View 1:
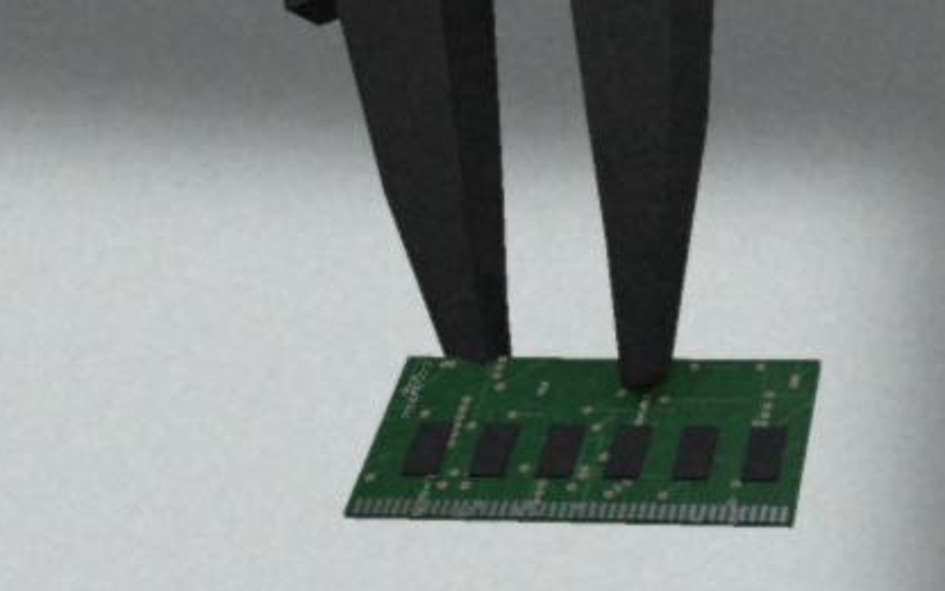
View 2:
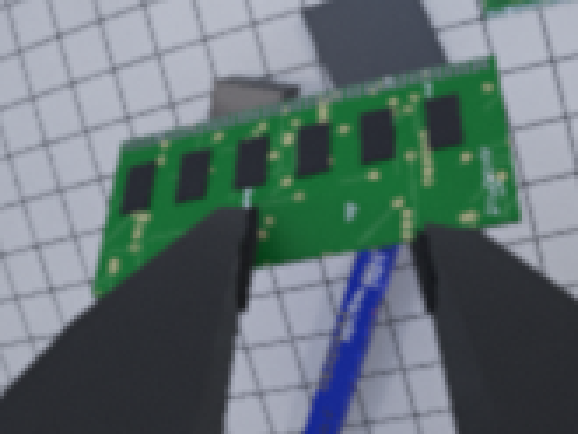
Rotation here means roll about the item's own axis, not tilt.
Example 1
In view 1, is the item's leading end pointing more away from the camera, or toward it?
toward

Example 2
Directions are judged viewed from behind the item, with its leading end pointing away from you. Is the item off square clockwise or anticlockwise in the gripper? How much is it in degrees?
anticlockwise, 20 degrees

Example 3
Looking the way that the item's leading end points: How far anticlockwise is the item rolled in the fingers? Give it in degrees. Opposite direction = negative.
+20
